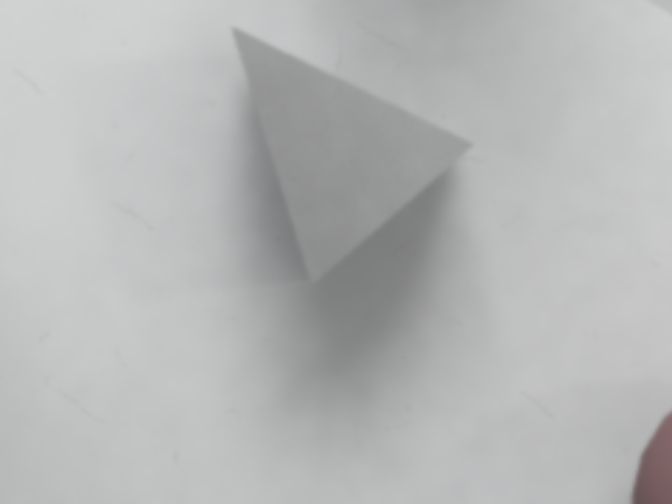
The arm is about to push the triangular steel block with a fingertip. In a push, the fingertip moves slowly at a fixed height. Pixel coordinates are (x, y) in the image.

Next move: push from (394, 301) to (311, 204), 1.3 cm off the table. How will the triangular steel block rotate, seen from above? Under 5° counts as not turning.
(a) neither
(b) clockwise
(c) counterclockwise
b
